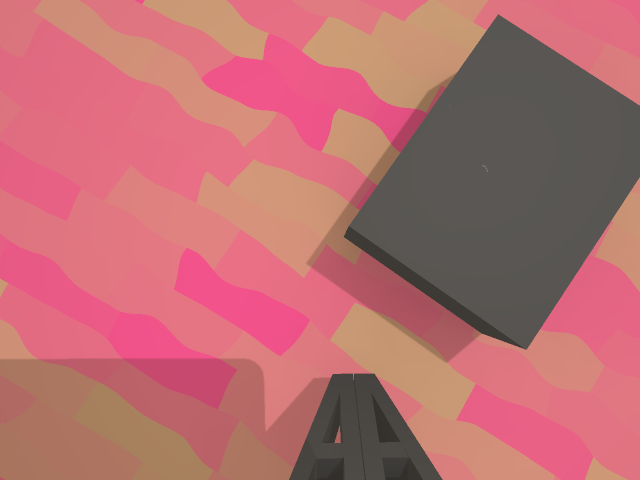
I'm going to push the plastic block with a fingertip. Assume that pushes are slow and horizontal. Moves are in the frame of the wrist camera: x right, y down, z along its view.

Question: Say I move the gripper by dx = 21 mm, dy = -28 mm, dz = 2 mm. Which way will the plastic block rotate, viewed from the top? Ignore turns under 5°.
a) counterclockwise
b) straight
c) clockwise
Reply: b
